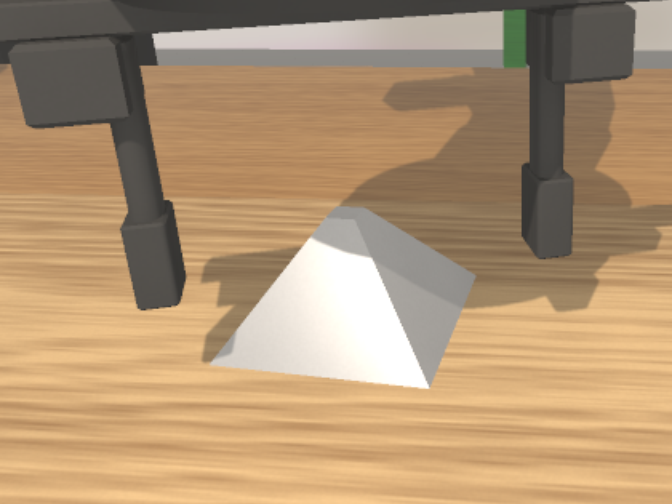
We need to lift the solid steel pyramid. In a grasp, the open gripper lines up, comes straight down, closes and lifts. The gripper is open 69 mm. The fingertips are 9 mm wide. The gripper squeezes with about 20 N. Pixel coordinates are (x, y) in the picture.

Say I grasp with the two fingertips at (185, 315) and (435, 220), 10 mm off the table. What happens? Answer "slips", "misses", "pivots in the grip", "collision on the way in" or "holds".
slips
